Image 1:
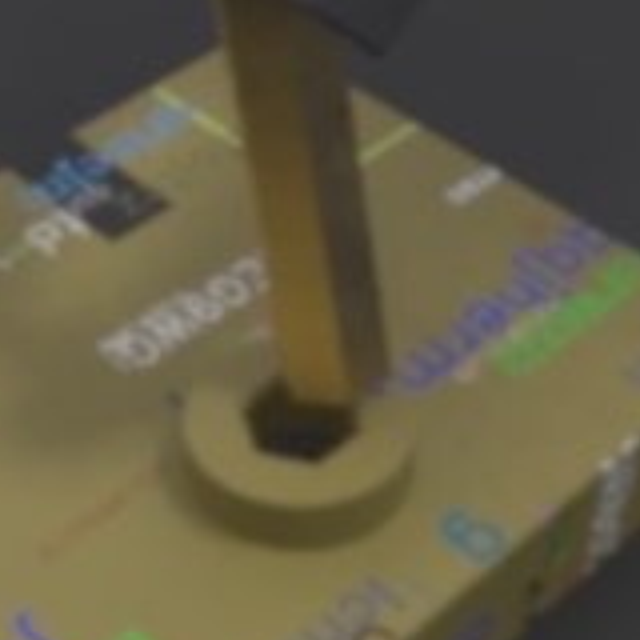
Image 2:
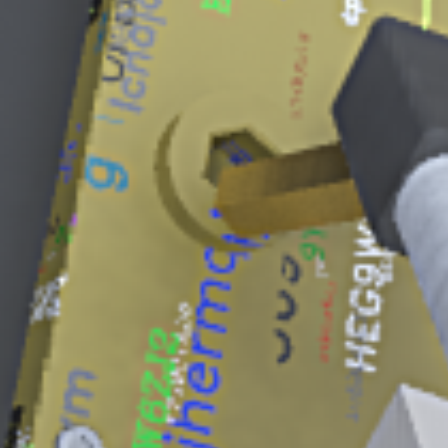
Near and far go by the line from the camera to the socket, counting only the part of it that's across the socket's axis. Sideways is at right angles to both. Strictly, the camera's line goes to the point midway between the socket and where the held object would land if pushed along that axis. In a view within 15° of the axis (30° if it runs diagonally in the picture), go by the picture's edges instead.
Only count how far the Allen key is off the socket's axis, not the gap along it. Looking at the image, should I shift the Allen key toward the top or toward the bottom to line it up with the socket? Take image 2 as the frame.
Shift it toward the top of the image.
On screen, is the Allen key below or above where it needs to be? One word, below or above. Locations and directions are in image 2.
below
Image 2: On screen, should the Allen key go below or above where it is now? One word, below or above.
above
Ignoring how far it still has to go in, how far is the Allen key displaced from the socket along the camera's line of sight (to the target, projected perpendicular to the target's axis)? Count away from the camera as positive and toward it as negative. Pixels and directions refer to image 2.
-3 mm
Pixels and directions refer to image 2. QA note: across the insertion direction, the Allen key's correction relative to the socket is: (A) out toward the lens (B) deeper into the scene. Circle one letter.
B
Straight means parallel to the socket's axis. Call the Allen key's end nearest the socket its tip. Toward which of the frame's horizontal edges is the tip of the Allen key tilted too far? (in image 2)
Toward the top edge
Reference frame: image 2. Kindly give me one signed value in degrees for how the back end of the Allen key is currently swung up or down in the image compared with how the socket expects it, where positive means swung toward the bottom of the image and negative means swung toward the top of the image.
+10°
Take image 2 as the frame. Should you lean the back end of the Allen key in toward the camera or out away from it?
toward
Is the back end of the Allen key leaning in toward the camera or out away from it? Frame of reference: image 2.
away
